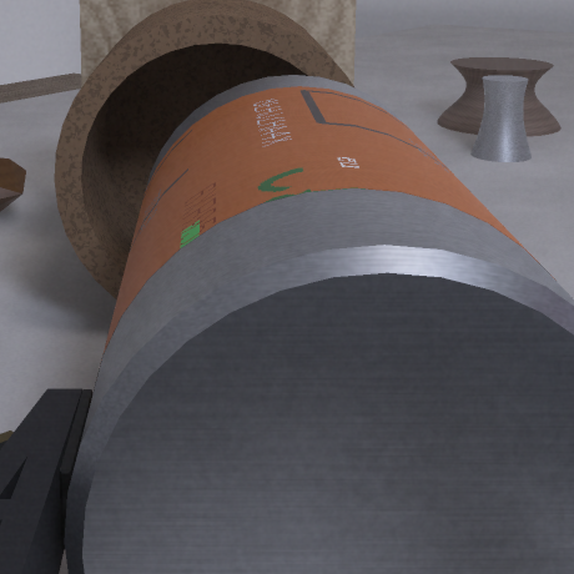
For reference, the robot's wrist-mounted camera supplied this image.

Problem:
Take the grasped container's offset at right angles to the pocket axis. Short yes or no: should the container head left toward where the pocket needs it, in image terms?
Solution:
Yes

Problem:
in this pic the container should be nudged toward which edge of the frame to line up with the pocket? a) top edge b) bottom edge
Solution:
a
